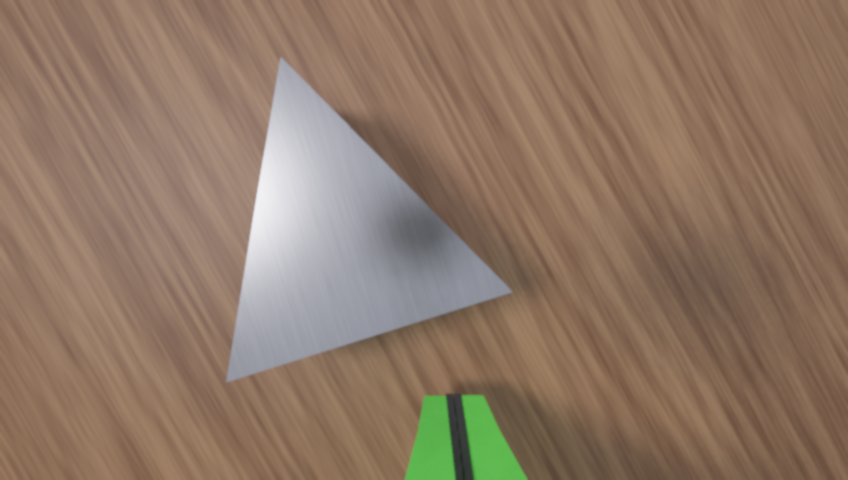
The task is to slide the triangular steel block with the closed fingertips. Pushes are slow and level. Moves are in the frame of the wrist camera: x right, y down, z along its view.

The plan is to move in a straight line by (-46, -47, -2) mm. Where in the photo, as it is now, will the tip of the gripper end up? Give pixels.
(285, 238)

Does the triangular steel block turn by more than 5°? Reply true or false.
true
